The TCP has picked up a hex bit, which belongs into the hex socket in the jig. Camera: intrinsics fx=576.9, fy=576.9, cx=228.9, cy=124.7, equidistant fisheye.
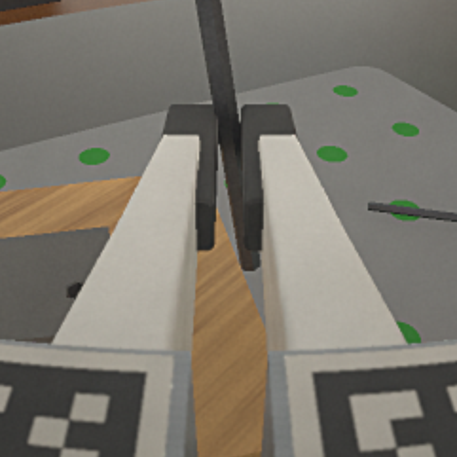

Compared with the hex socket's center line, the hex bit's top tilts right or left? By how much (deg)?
8.9° left
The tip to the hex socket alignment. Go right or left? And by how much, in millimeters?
33 mm left
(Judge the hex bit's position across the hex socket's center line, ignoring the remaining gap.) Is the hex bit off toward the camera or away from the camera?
away from the camera
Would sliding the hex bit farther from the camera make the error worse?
Yes
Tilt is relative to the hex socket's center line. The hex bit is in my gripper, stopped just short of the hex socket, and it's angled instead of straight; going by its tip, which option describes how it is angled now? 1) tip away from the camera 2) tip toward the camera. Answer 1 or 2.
2
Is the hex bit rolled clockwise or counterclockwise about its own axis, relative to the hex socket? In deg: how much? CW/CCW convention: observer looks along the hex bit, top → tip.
Can't tell exactly from this view: probably between 20.0° clockwise and 8.0° counterclockwise. I'd look again from closer, or from another side.
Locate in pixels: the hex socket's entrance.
(78, 290)
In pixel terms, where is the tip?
(250, 266)
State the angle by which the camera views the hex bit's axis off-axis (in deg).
51.6
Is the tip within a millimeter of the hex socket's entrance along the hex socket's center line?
Yes
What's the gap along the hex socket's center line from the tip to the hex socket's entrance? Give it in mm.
1 mm
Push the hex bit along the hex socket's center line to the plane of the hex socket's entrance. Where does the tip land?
(250, 269)
